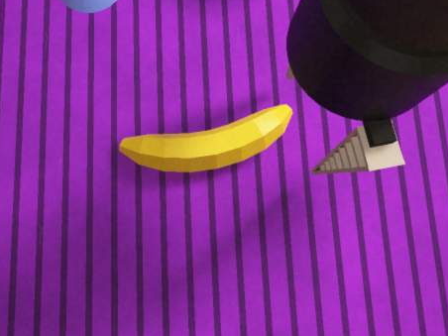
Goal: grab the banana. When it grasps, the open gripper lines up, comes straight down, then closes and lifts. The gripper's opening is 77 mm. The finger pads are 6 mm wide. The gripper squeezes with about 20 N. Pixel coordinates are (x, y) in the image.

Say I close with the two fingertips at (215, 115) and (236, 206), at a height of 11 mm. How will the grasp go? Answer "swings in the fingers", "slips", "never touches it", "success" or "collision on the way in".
success
